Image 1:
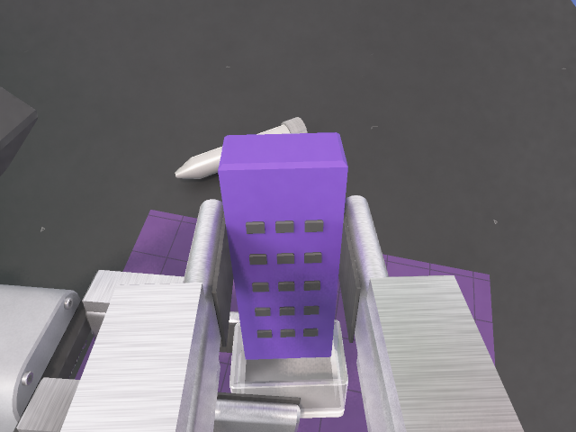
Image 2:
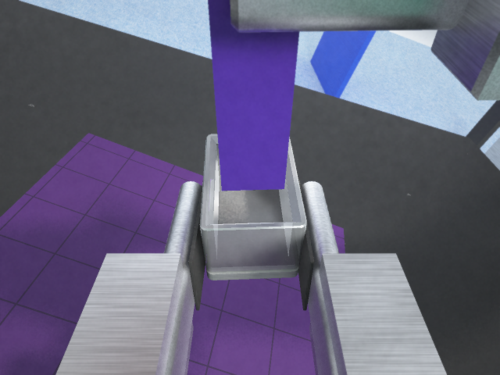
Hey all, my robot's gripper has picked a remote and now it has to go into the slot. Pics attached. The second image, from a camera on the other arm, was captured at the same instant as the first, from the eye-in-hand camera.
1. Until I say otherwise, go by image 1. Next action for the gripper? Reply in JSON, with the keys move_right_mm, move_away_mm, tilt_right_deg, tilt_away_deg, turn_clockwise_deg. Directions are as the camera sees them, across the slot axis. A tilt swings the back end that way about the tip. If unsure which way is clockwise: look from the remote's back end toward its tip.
{"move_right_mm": 0.0, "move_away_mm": 0.0, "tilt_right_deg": 0, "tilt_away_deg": 0, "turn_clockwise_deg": 0}

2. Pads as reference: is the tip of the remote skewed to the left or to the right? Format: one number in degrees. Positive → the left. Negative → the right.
0
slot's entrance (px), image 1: (288, 351)
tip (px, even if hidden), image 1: (287, 340)
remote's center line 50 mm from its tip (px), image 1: (285, 245)
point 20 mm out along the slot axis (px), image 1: (287, 319)
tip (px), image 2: (250, 156)
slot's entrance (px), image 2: (250, 173)
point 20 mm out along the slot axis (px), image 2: (250, 119)
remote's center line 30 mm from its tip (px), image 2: (251, 59)
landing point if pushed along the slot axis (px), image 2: (250, 173)
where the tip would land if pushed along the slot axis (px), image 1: (288, 351)

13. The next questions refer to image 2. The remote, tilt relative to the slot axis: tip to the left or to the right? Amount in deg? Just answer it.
0 deg
